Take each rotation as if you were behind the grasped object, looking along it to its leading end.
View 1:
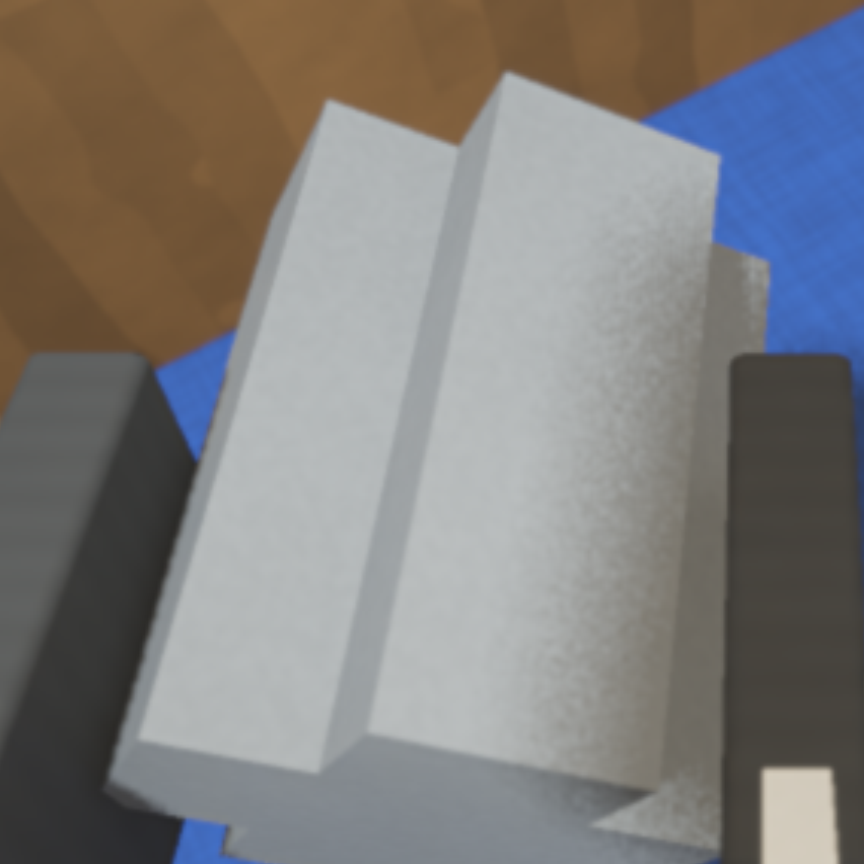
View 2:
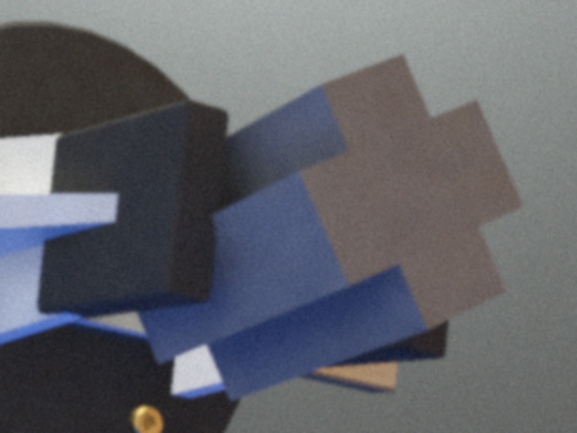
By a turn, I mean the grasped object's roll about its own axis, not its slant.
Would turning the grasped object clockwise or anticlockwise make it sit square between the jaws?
Anticlockwise

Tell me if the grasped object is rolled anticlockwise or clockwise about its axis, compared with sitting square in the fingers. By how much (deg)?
29° clockwise
